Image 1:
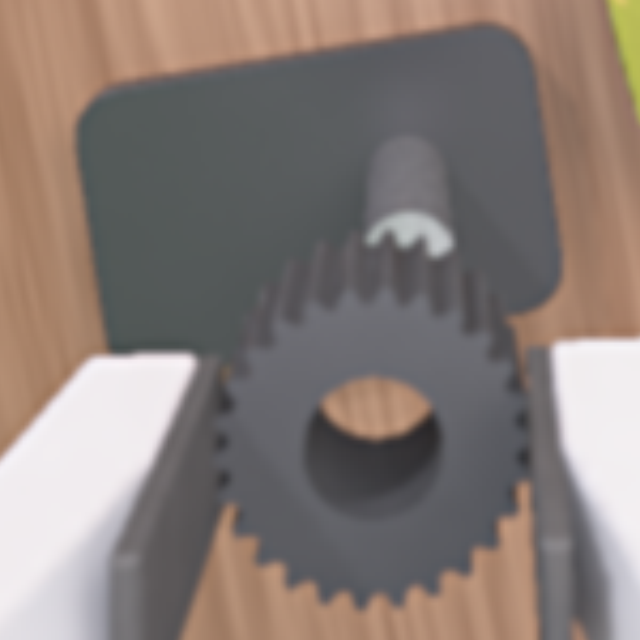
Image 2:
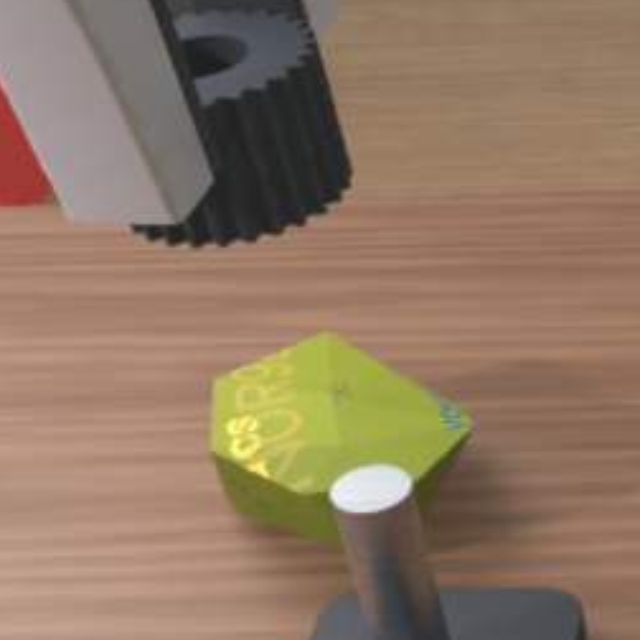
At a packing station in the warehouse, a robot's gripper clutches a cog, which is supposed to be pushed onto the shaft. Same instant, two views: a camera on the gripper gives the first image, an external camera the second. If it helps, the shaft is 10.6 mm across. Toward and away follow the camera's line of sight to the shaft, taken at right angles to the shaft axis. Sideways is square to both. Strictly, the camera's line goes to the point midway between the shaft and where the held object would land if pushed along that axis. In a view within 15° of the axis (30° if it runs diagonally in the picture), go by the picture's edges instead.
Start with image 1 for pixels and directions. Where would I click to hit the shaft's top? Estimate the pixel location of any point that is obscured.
(408, 258)
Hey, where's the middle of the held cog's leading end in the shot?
(377, 373)
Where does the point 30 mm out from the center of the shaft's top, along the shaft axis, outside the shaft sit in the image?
(410, 365)
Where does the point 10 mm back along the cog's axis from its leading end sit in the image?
(375, 419)
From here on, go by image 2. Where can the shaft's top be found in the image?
(371, 488)
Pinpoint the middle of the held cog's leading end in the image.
(239, 192)
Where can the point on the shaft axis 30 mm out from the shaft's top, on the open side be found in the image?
(316, 283)
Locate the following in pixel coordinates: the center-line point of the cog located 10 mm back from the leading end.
(212, 108)
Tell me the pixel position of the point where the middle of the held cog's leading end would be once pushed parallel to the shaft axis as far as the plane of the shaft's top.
(327, 498)
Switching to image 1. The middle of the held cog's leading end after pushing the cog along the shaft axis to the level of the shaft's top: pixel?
(382, 217)
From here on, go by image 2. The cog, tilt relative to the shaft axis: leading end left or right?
right
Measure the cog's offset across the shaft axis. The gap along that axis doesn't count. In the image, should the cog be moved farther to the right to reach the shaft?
Yes
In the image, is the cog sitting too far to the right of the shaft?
No
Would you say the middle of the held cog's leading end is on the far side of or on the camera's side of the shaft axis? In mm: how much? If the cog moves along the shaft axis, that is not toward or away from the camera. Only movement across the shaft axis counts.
0.1 mm to the camera's side
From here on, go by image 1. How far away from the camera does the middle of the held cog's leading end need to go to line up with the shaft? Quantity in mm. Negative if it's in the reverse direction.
4.9
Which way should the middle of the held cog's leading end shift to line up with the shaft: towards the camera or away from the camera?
away
